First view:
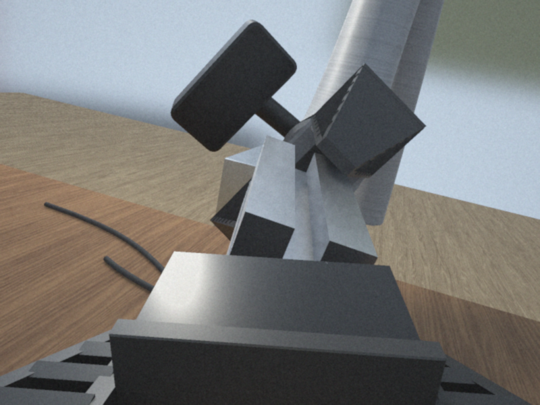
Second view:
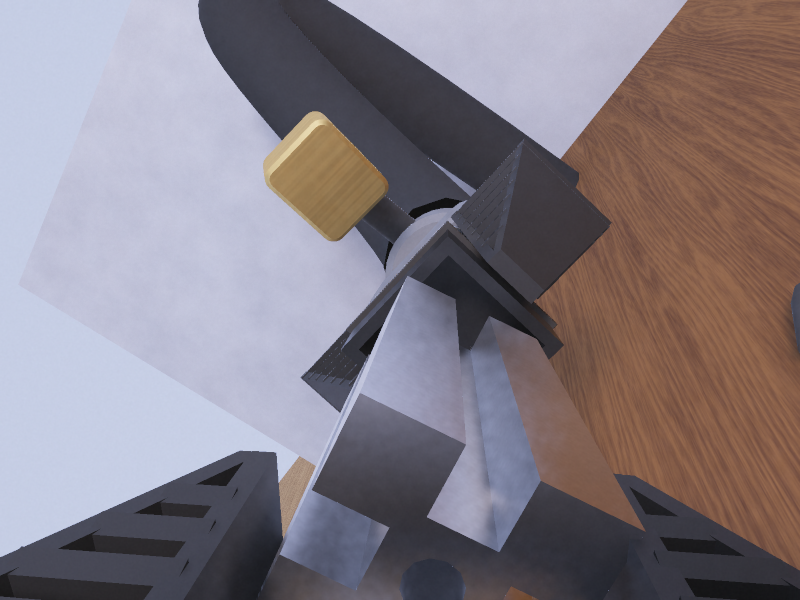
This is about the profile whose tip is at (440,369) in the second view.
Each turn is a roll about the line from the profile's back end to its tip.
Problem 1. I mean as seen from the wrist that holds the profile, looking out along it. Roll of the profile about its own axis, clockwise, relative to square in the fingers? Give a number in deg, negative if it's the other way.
23.9
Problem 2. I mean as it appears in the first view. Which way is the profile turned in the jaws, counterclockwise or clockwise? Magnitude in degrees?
23.9° counterclockwise
